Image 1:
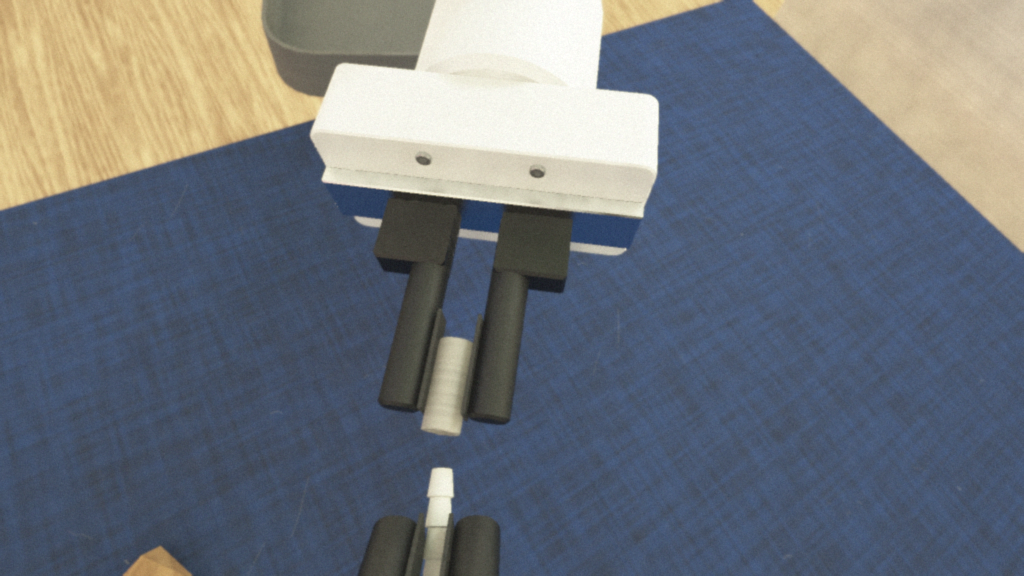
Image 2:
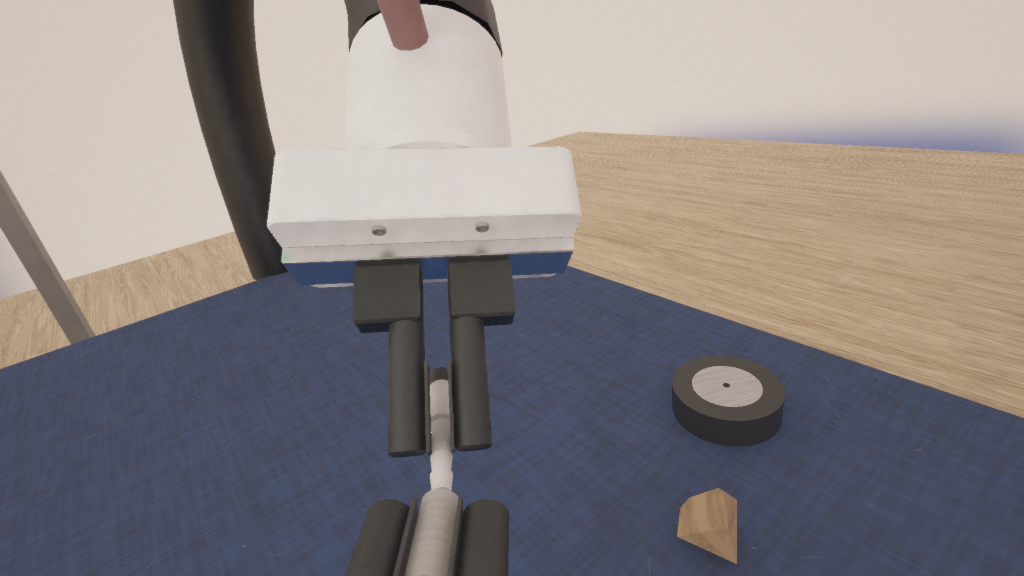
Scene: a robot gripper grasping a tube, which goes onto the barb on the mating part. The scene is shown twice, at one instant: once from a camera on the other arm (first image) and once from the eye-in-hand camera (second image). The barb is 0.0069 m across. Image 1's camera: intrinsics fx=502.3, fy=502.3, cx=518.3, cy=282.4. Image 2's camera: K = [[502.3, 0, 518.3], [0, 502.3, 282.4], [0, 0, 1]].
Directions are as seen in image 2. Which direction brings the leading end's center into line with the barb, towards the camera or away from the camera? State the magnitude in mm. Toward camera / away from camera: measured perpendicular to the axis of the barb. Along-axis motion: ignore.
6.3 mm away

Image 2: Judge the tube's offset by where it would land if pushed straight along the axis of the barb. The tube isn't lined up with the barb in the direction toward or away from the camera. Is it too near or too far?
Too near

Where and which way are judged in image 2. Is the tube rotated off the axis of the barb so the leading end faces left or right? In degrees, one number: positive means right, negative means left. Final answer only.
8
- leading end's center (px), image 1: (440, 432)
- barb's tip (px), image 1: (442, 469)
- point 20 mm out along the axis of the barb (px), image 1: (446, 397)
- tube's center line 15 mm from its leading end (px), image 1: (450, 378)
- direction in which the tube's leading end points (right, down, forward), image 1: [-0.13, 0.90, -0.41]
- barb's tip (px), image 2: (441, 493)
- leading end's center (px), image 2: (441, 502)
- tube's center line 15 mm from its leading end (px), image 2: (432, 550)
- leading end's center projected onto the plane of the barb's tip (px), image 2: (441, 478)
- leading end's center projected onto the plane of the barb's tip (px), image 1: (438, 466)

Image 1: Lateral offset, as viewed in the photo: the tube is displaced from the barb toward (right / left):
Left

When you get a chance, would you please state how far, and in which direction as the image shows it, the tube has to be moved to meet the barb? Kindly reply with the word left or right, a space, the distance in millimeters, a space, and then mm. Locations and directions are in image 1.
right 1.2 mm

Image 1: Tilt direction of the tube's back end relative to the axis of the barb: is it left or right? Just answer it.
right

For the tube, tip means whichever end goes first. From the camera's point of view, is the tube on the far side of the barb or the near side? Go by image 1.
The near side

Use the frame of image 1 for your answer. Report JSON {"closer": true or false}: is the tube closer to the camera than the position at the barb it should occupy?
{"closer": true}
